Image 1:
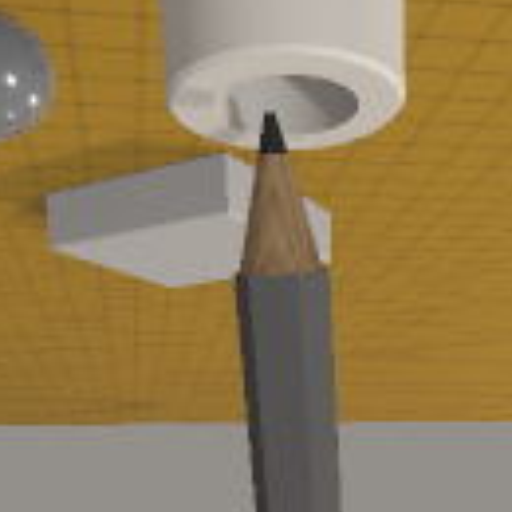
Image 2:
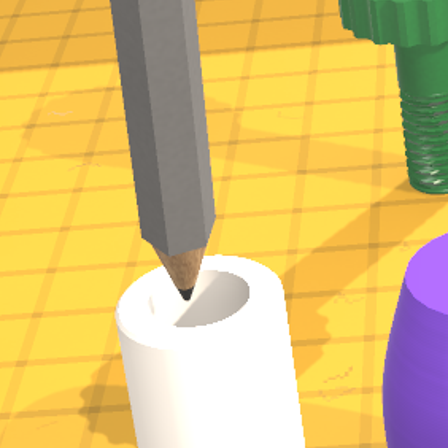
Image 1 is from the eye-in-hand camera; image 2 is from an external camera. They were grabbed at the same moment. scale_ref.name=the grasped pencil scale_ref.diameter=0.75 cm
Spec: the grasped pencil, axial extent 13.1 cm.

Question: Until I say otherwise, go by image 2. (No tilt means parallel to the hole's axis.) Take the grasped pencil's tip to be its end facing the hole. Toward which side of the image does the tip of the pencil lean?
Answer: Left

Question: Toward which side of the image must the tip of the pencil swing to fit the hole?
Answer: Right

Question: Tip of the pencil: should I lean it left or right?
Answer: Right.

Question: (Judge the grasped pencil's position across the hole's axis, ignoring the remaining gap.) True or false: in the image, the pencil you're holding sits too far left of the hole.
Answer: True

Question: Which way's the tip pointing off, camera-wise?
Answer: Away from the camera.

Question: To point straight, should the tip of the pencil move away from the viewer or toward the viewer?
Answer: toward

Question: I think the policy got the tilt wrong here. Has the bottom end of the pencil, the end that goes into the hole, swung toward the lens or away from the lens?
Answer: away
